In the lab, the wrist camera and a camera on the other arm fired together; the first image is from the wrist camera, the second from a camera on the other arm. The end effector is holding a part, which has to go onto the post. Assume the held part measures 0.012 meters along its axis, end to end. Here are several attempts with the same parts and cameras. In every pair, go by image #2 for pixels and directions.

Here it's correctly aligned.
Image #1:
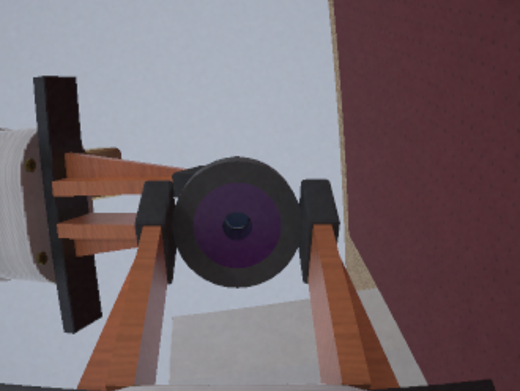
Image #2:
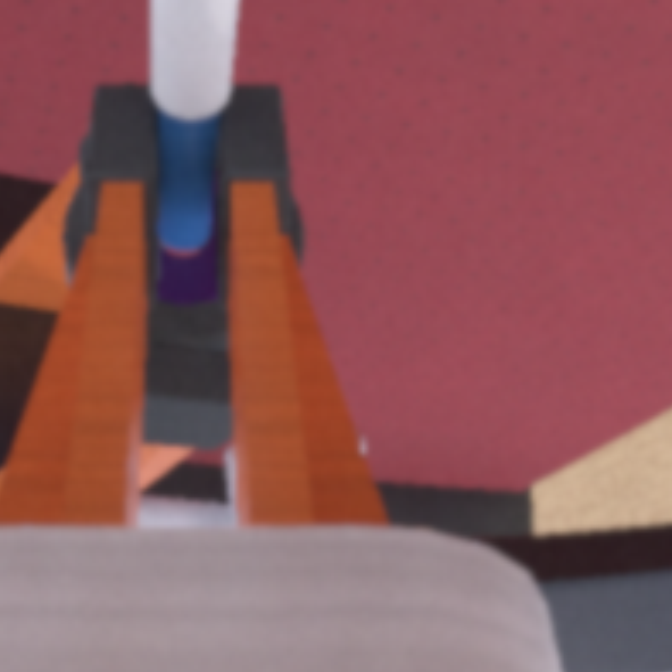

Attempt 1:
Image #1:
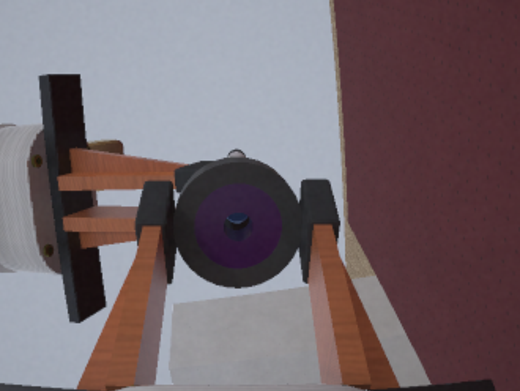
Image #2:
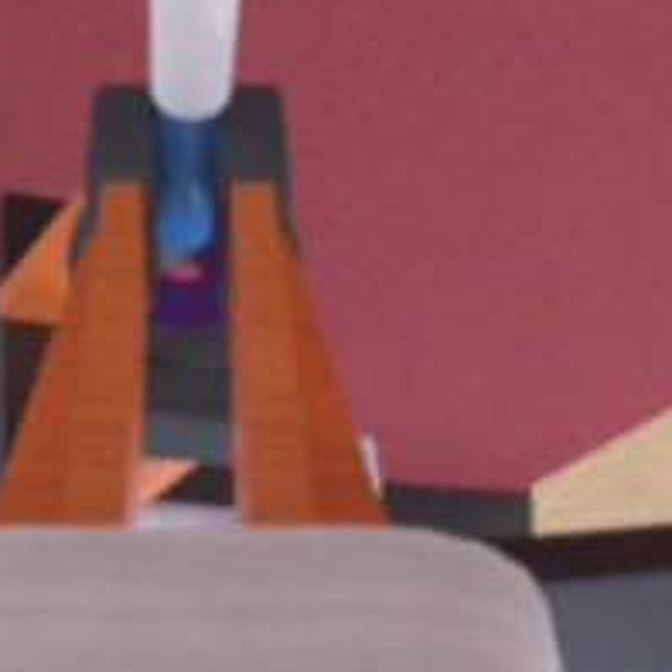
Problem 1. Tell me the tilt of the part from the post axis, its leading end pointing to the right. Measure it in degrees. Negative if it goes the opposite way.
0

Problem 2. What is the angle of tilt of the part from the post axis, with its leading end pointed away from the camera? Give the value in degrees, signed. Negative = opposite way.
-3

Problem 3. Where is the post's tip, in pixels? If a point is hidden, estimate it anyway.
[183, 230]

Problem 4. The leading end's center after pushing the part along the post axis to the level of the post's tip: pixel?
[185, 231]

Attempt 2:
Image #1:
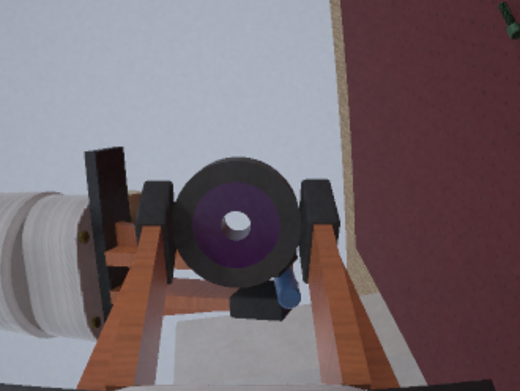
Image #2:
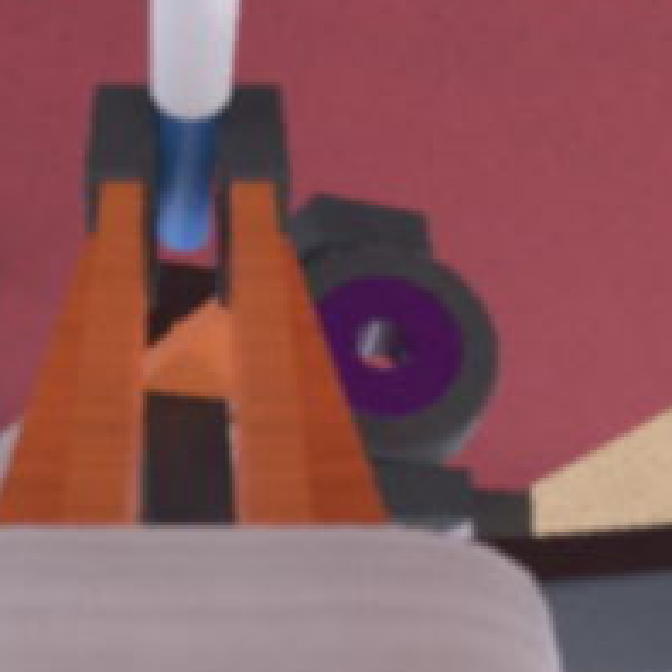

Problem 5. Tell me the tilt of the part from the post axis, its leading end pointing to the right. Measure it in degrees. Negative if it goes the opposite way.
-2

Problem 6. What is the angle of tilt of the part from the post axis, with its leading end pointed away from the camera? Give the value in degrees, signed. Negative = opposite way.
3

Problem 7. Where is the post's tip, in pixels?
[183, 230]

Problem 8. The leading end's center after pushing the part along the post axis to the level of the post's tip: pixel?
[394, 320]

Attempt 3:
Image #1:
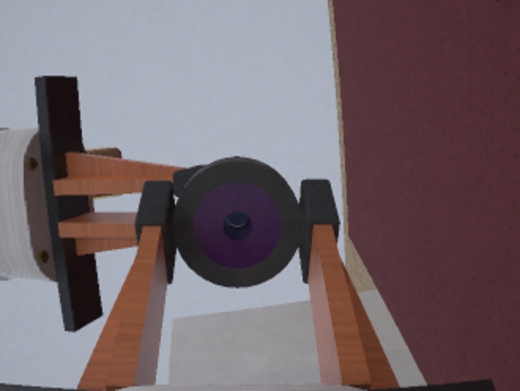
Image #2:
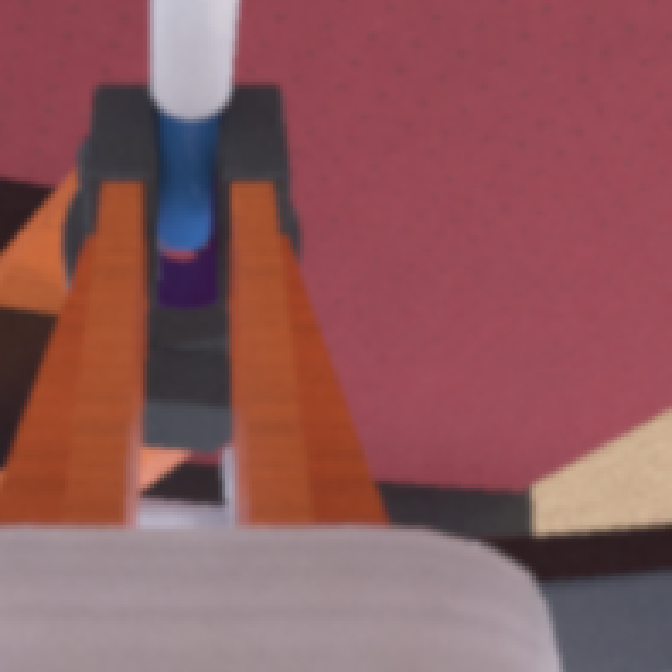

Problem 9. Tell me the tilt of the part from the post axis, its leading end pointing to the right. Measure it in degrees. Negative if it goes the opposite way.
0

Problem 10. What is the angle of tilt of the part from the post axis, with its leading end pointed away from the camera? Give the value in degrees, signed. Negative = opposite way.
0

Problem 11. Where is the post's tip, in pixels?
[183, 230]

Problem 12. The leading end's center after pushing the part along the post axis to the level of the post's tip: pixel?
[182, 230]

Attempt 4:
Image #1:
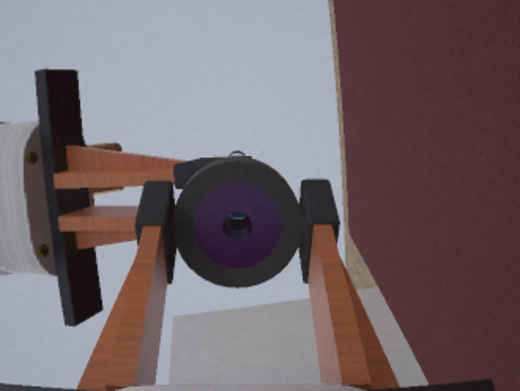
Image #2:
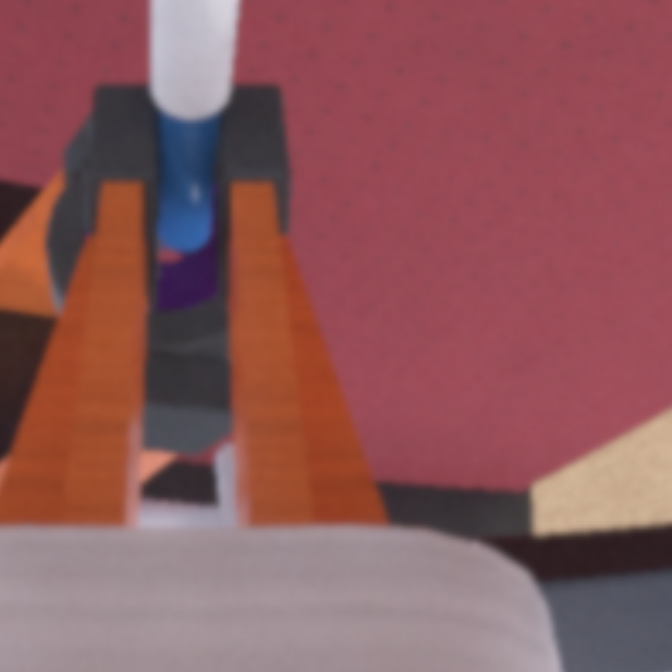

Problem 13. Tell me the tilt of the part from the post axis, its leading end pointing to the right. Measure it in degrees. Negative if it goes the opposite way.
0

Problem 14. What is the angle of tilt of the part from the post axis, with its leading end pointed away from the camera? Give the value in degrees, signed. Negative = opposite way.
0

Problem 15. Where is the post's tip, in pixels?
[183, 230]

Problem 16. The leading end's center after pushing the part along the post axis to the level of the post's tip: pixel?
[166, 232]

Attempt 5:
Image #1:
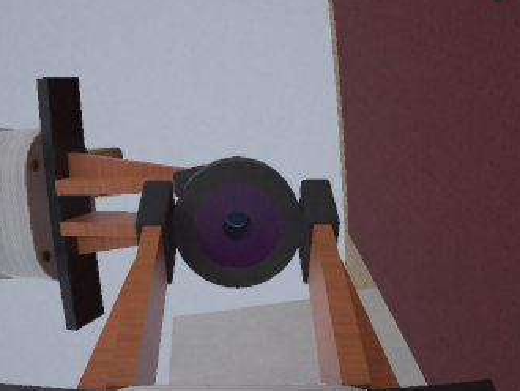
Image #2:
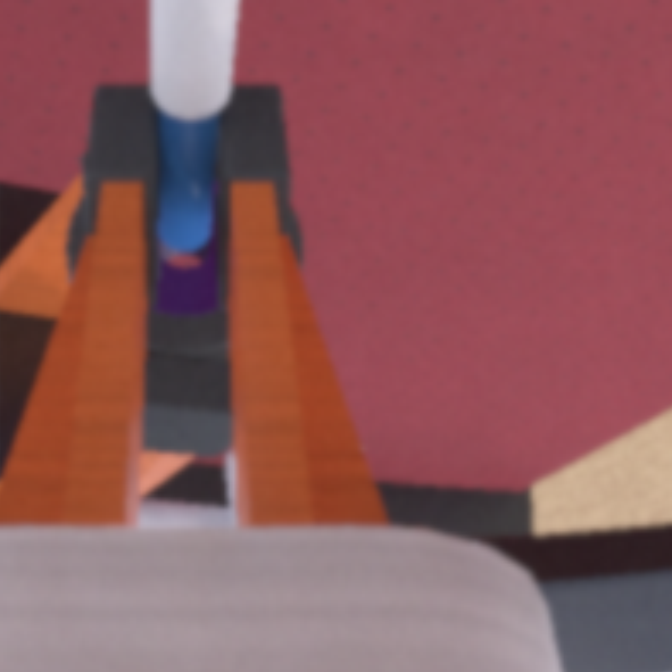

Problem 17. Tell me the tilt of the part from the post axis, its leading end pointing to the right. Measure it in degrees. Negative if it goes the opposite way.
0

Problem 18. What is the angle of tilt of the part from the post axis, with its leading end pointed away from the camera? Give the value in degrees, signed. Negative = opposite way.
0

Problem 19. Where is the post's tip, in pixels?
[183, 230]

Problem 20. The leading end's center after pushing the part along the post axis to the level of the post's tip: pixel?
[185, 230]
